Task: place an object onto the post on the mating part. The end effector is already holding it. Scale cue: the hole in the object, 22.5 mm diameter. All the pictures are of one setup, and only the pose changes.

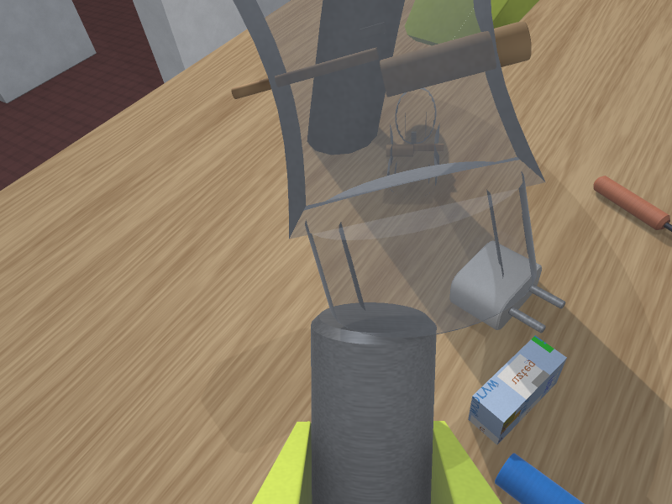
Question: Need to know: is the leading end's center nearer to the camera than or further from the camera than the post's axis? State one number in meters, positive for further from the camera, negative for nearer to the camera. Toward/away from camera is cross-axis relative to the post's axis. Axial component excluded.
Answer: -0.0091

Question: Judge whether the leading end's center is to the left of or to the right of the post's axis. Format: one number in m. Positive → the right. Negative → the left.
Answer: 0.0089
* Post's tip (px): (373, 316)
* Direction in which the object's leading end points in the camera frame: [0.26, 0.90, 0.34]

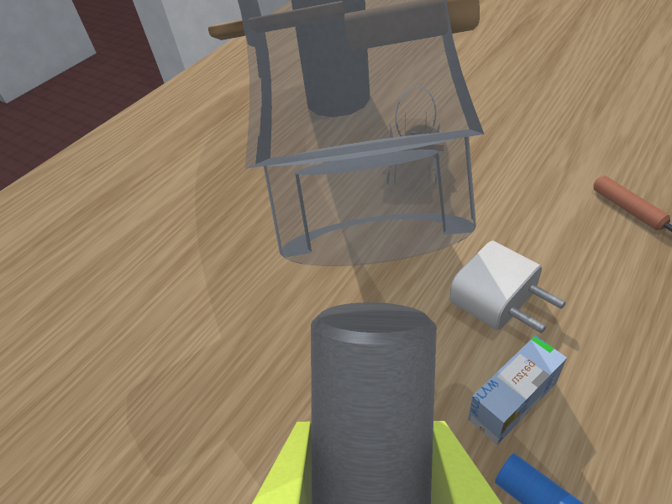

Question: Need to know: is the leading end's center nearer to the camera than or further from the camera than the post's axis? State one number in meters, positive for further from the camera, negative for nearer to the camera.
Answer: -0.0052

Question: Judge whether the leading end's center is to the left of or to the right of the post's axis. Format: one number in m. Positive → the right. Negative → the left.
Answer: 0.0002
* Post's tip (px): (373, 316)
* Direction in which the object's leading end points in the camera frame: [0.15, 0.96, 0.26]
